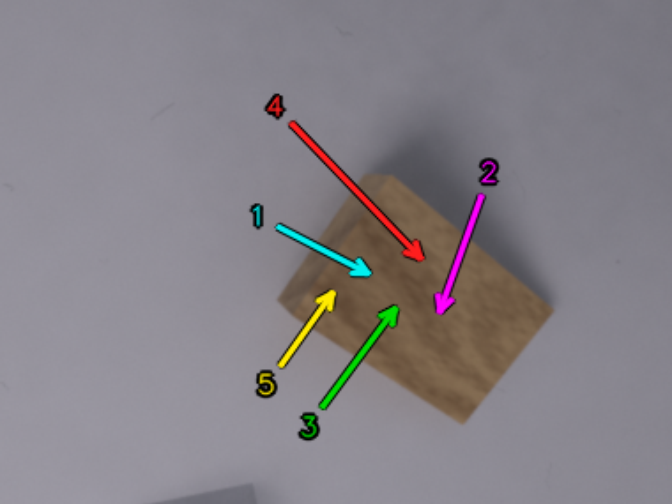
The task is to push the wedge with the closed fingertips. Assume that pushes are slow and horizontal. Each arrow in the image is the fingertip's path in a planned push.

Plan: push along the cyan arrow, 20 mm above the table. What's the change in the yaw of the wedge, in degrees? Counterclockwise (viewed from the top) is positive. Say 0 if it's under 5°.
0

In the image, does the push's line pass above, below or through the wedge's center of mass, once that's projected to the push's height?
Through it

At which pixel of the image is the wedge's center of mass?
(397, 290)

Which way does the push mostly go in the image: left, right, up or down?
right
